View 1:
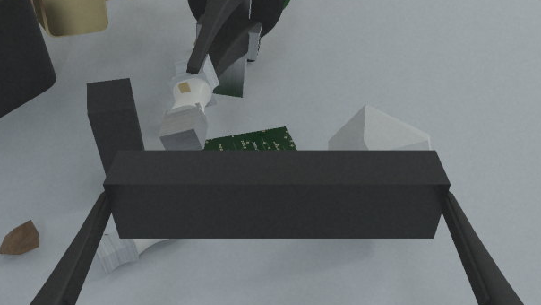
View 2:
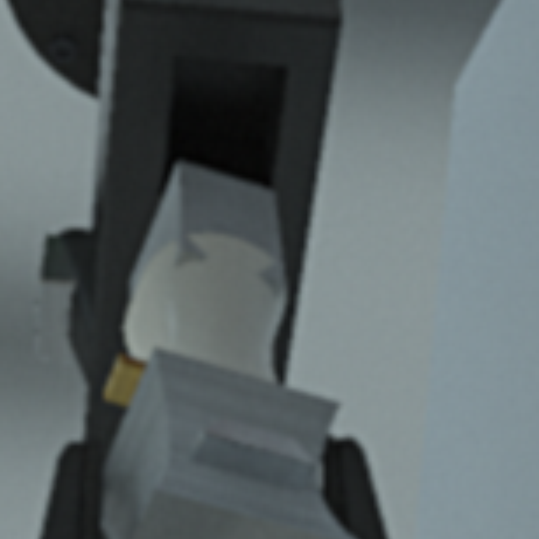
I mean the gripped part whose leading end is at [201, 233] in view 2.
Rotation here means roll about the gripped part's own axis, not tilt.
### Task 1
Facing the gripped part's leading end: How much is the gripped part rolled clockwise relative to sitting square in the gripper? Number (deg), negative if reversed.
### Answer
-21
